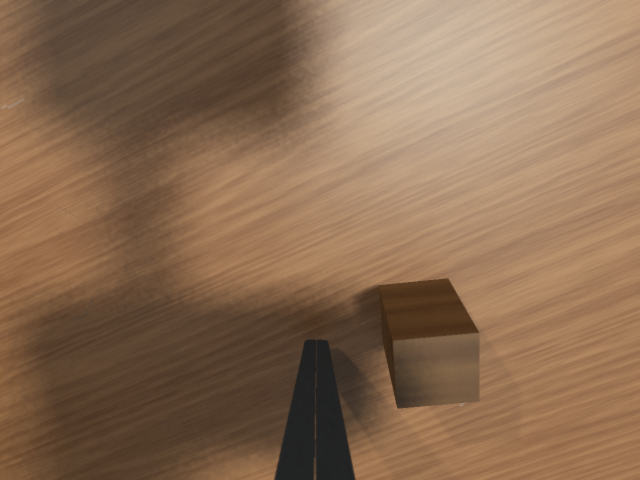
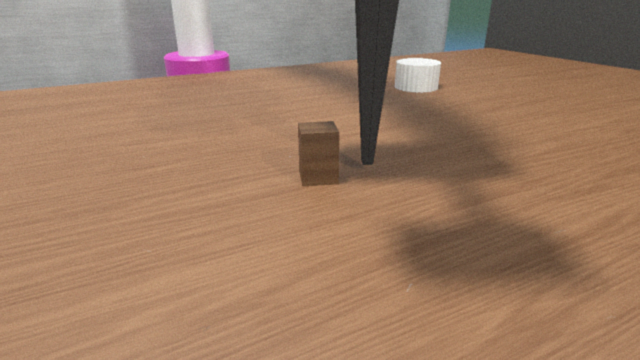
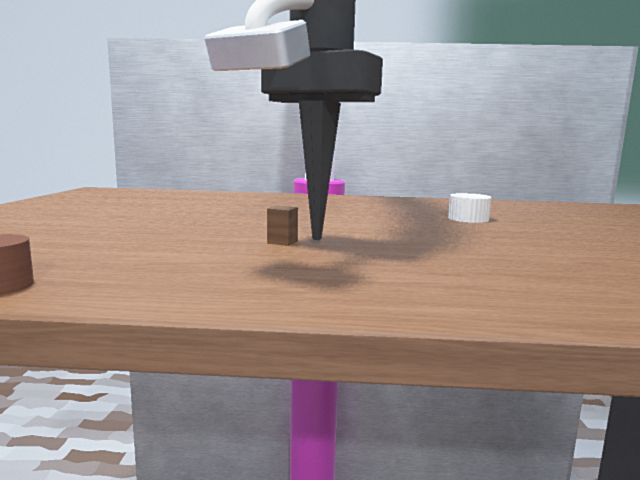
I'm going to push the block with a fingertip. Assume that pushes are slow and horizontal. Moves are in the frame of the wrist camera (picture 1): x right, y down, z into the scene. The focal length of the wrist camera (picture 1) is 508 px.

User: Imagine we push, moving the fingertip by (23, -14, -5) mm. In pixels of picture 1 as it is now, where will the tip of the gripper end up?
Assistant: (393, 303)

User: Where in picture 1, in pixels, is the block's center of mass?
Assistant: (424, 338)

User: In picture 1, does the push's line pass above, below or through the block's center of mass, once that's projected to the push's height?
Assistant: Above it

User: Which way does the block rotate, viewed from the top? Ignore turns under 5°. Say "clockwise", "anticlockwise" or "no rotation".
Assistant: clockwise

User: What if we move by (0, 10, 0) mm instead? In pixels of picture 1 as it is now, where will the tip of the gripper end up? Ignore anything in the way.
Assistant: (316, 378)

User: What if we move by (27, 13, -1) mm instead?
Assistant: (404, 388)
